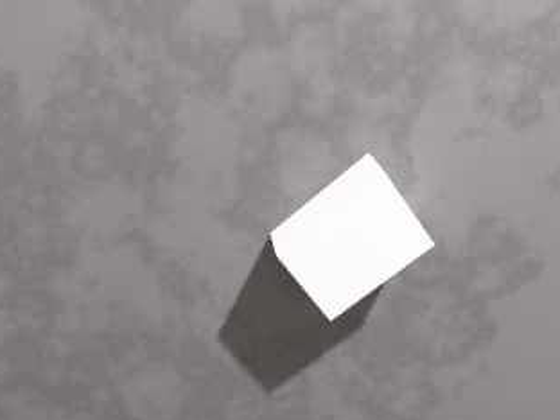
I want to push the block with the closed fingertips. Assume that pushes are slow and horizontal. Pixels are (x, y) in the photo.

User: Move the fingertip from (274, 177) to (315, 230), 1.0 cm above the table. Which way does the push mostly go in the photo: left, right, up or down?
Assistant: down

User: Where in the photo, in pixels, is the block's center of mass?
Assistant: (349, 238)

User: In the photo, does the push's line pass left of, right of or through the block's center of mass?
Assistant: Left of it

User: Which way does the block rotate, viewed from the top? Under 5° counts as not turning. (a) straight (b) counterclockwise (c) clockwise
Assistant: b
